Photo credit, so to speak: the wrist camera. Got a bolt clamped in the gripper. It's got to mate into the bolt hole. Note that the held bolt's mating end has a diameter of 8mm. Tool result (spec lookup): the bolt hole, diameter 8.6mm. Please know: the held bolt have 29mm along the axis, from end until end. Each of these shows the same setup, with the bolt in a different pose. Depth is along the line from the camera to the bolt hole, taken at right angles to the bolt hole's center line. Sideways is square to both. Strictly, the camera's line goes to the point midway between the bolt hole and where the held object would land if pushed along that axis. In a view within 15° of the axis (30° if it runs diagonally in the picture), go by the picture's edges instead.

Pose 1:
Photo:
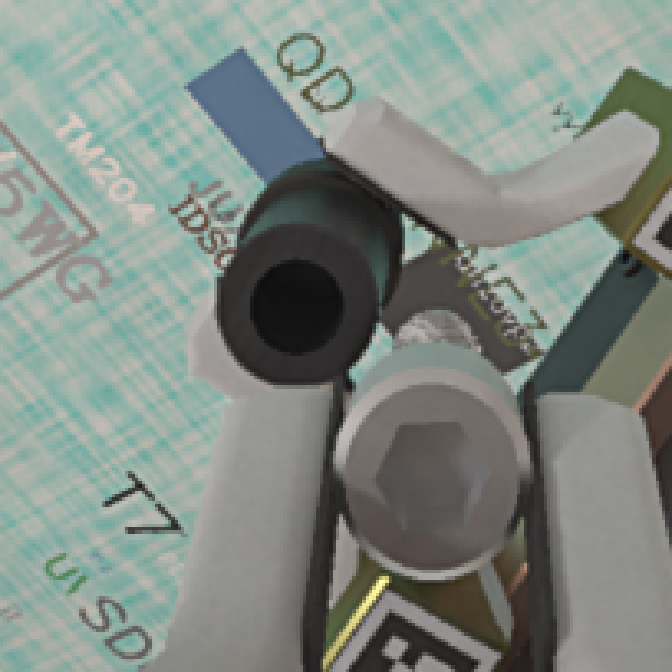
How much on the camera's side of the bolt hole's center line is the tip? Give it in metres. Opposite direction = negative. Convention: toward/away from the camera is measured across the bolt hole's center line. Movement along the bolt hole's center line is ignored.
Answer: -0.001

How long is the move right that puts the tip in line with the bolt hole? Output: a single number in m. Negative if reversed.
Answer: -0.013

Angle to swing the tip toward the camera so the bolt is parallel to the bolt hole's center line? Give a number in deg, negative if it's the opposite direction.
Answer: 6
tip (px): [436, 354]

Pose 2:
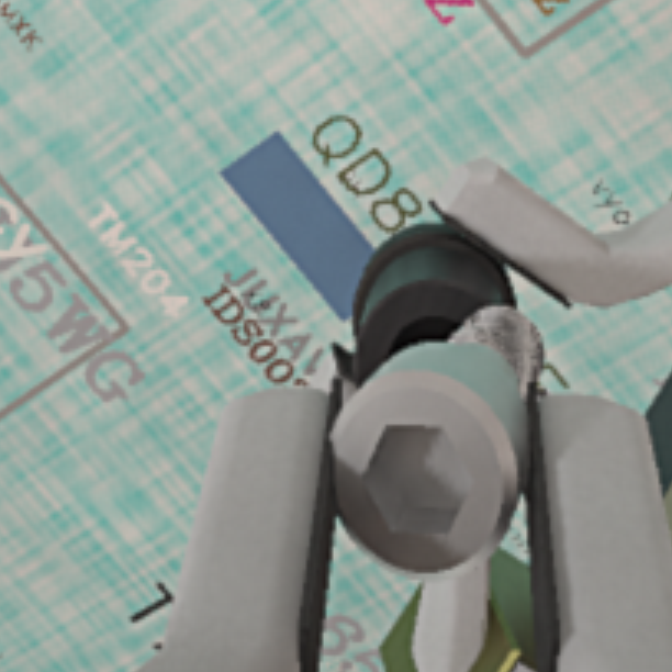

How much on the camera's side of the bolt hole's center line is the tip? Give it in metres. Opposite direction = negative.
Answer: 0.002

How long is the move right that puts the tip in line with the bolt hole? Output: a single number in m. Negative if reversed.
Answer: -0.006

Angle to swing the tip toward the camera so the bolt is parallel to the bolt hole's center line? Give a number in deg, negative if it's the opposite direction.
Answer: 1
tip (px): [501, 350]

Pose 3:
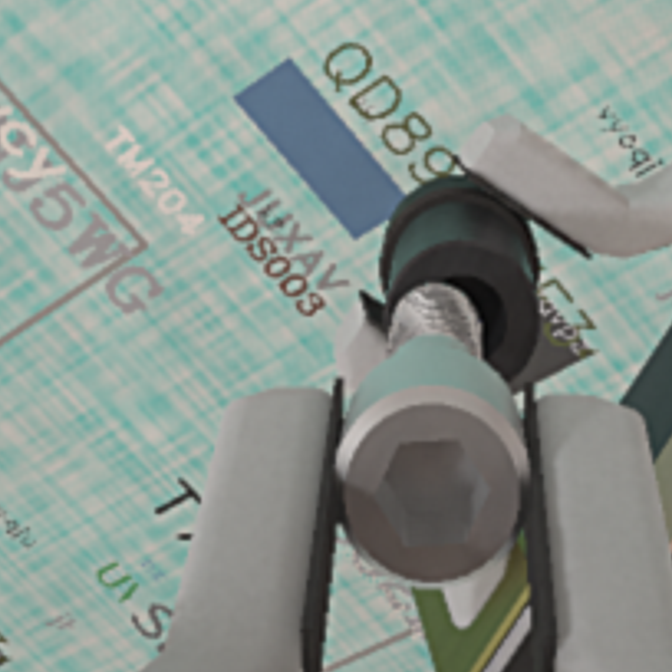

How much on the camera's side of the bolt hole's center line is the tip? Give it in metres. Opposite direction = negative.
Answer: 0.001

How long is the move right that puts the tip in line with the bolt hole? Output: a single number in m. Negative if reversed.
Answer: 0.002

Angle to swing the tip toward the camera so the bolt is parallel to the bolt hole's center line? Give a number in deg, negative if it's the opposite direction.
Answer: 0
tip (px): [435, 327]

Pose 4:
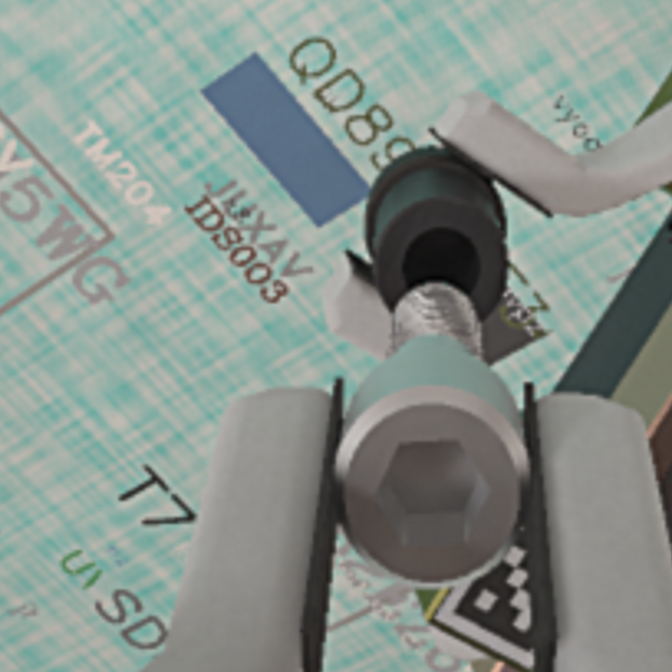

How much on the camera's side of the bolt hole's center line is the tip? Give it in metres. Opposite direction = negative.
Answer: 0.001

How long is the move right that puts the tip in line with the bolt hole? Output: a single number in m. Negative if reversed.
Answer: 0.001
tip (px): [435, 327]

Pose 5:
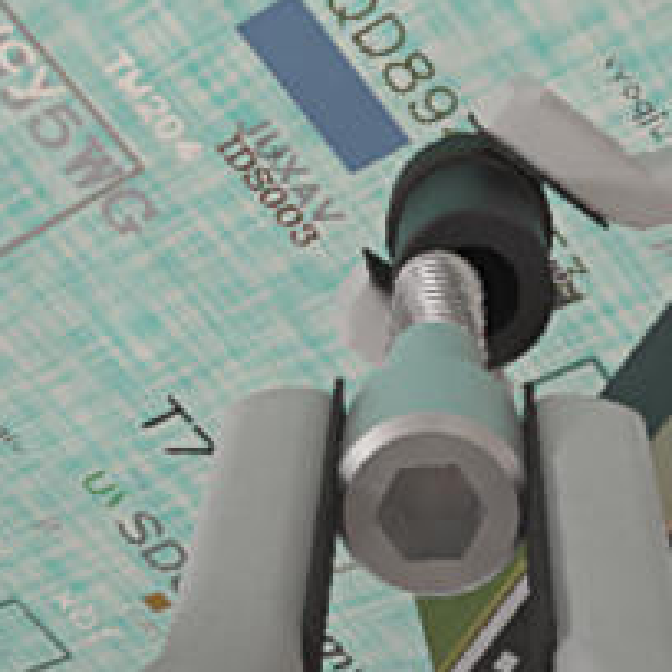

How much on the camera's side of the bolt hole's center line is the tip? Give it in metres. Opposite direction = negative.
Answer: 0.000

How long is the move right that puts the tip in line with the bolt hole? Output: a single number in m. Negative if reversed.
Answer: 0.003

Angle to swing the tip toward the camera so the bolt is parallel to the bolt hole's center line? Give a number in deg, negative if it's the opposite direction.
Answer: -5
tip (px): [438, 291]

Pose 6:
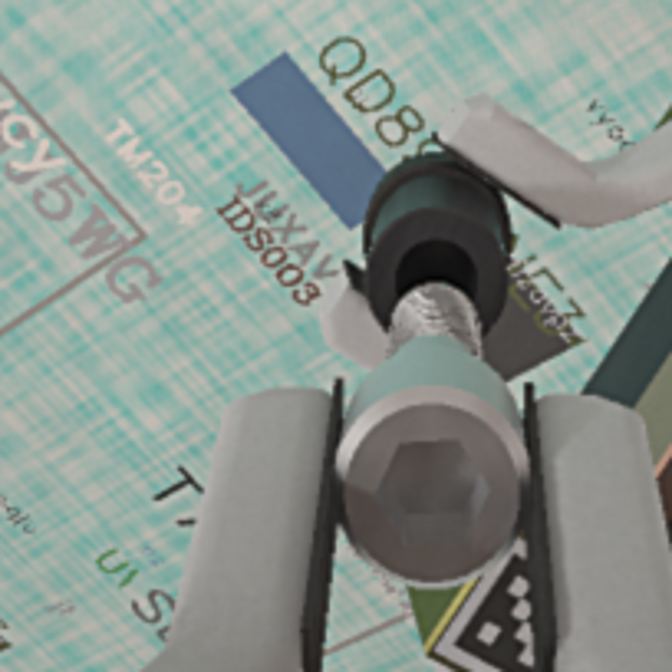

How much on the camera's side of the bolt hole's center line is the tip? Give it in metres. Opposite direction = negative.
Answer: 0.000

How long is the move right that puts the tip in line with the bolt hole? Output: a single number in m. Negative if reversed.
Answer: 0.000

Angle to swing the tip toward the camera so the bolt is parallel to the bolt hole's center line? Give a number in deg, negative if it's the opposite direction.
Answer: 0
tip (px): [435, 327]

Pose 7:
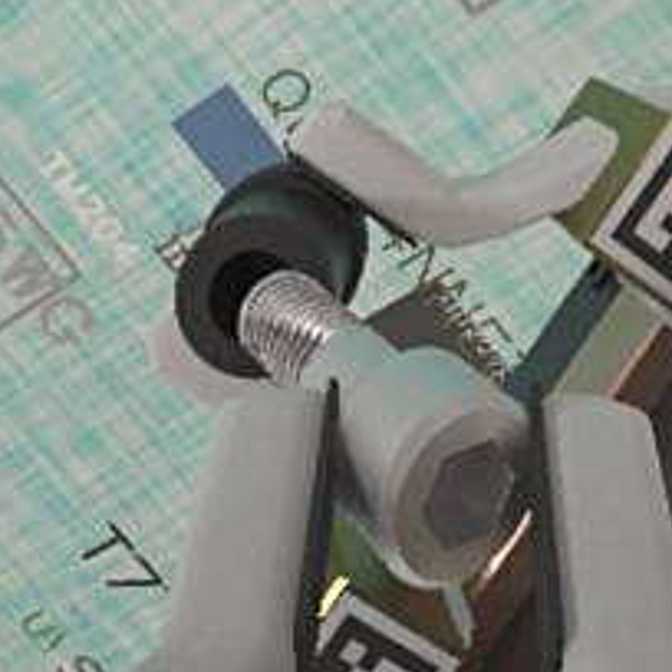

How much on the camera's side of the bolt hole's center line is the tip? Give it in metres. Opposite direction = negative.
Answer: 0.002

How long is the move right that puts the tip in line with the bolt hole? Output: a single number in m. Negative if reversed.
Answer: -0.003
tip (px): [279, 314]

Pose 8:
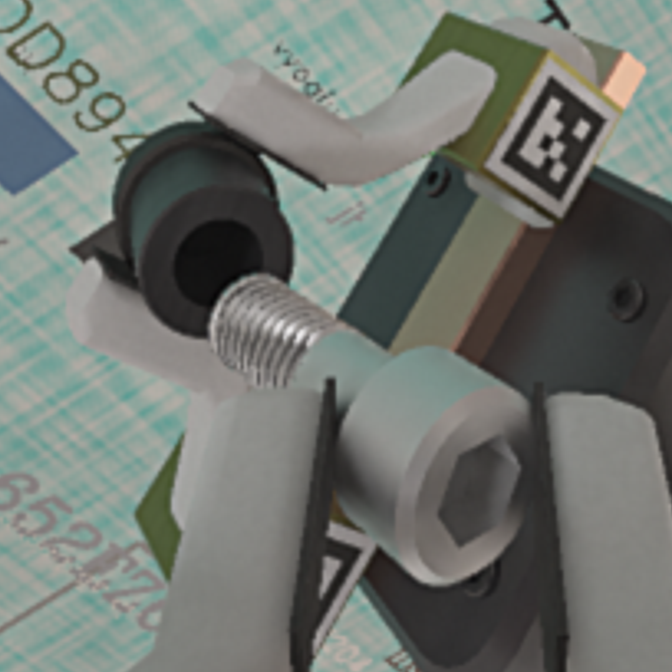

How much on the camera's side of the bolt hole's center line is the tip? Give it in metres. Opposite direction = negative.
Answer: -0.001

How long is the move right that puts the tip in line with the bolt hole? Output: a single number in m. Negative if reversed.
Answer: -0.001

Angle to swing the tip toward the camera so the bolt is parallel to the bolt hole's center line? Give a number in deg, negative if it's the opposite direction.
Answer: -11
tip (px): [248, 319]
